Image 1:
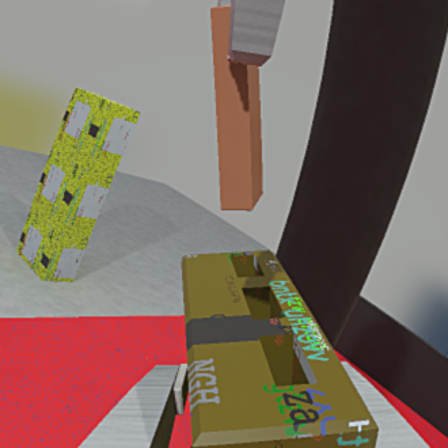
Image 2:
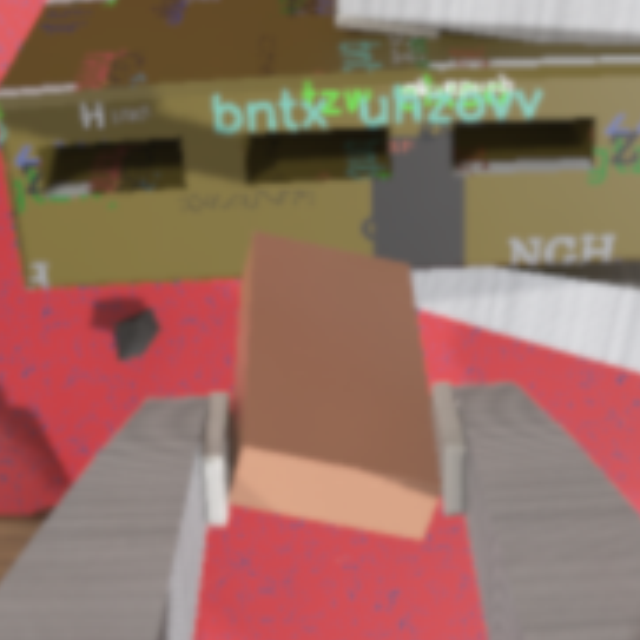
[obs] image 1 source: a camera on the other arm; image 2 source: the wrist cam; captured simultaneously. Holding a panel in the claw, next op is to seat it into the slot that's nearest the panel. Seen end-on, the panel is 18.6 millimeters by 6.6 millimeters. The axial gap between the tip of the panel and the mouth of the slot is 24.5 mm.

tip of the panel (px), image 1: x=243, y=201
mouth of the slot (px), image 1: x=262, y=301
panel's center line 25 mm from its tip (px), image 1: x=239, y=89
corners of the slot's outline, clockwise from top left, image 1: x=241, y=288, x=270, y=286, x=286, y=317, x=252, y=320
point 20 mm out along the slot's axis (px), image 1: x=261, y=220
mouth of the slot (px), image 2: x=317, y=155
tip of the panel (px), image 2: x=325, y=271
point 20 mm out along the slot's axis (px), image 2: x=321, y=223
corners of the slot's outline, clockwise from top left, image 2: x=241, y=133, x=390, y=125, x=392, y=177, x=245, y=185
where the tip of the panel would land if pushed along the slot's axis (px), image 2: x=320, y=183
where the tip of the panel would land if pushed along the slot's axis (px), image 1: x=245, y=303

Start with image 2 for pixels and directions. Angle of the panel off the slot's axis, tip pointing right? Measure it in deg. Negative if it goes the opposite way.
0.0

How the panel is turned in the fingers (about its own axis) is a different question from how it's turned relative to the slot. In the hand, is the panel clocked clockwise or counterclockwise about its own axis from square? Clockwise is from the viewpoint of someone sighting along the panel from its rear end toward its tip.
clockwise

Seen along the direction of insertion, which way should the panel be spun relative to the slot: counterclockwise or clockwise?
It should be spun counterclockwise.

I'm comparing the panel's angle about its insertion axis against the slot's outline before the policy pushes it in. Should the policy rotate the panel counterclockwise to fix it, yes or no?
Yes.

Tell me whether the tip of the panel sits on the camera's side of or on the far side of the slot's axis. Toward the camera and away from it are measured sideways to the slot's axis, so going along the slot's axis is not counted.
far side

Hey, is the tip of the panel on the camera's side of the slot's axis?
no

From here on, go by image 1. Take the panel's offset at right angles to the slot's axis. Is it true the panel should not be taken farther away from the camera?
No

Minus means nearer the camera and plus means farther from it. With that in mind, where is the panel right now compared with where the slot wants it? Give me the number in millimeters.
-0.8 mm
